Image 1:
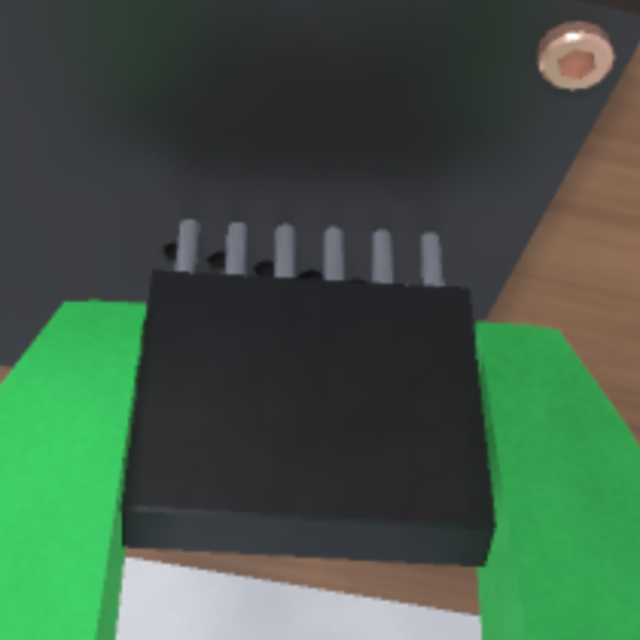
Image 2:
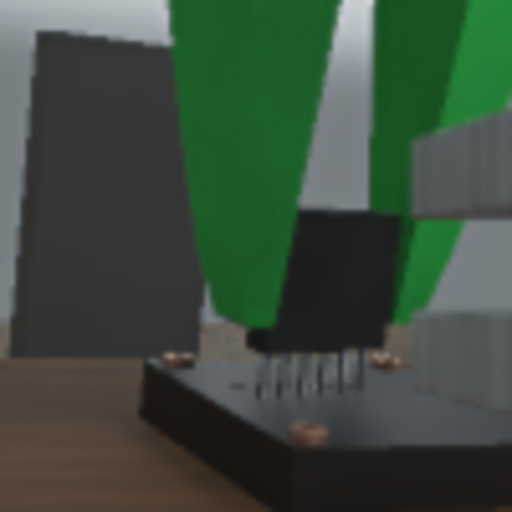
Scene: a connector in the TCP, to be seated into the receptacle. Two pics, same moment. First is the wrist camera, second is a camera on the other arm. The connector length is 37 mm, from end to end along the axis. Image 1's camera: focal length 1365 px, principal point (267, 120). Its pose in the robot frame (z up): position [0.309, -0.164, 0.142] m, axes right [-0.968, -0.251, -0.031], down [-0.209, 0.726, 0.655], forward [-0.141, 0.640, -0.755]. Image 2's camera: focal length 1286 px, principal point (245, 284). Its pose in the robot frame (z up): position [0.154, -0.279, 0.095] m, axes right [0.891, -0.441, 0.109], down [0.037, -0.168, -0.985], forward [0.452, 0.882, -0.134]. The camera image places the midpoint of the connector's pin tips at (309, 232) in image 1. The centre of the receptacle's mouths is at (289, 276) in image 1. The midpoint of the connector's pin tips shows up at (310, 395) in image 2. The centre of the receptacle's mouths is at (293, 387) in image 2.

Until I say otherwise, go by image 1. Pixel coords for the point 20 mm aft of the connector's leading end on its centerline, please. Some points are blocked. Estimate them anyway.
(308, 381)

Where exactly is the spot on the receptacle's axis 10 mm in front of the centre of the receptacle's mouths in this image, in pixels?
(287, 347)

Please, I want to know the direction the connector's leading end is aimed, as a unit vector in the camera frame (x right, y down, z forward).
[0.03, -0.64, 0.77]

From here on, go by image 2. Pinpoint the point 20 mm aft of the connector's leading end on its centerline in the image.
(323, 296)

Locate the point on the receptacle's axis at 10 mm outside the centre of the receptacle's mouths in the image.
(299, 339)

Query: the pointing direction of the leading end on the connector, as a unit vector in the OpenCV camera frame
[-0.12, 0.98, 0.15]

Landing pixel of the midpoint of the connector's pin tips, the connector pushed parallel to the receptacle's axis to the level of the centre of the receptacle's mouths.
(310, 396)

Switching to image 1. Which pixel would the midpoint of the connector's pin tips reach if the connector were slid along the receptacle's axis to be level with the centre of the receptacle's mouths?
(309, 231)

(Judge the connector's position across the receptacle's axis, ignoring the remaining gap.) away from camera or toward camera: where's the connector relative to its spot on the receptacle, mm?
toward camera, 7.0 mm

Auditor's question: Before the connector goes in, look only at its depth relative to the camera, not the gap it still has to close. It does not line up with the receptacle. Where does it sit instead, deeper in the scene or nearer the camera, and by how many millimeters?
Nearer the camera, 7.0 mm

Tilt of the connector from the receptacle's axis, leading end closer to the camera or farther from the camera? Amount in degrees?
1.1° farther

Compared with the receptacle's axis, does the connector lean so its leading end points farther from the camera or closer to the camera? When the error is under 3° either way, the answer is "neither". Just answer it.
neither

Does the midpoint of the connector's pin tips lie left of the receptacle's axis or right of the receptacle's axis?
Right

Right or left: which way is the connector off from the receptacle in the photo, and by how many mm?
Right, 2.1 mm

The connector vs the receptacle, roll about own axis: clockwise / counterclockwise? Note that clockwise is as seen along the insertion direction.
Counterclockwise

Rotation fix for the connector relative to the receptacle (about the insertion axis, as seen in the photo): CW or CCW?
CW

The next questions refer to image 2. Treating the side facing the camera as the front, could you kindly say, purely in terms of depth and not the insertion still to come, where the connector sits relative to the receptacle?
In front of it

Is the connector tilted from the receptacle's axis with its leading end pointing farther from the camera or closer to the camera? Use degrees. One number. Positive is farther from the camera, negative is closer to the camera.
0.8
